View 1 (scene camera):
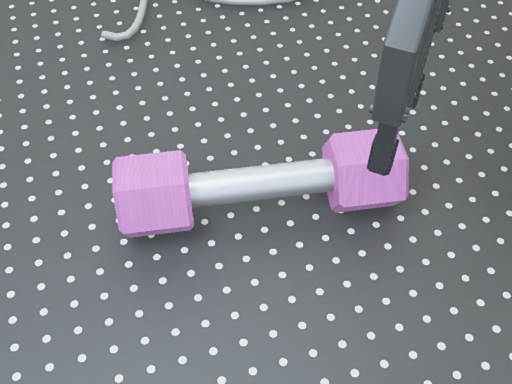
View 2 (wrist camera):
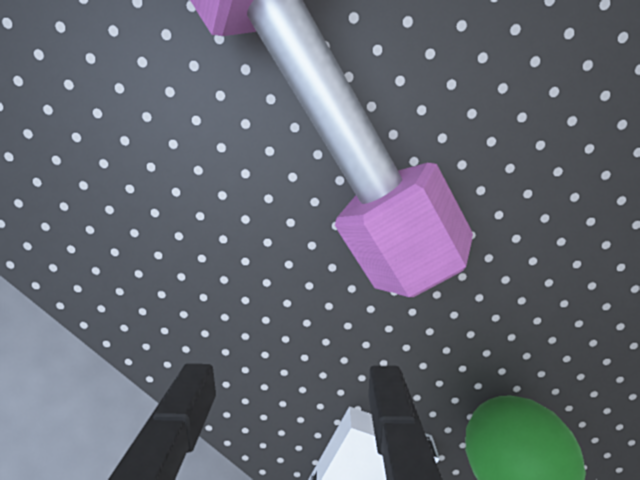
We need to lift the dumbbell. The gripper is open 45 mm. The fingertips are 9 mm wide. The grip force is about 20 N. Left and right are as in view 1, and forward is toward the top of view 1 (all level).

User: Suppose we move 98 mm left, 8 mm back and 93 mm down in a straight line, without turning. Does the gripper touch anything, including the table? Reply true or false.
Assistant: false
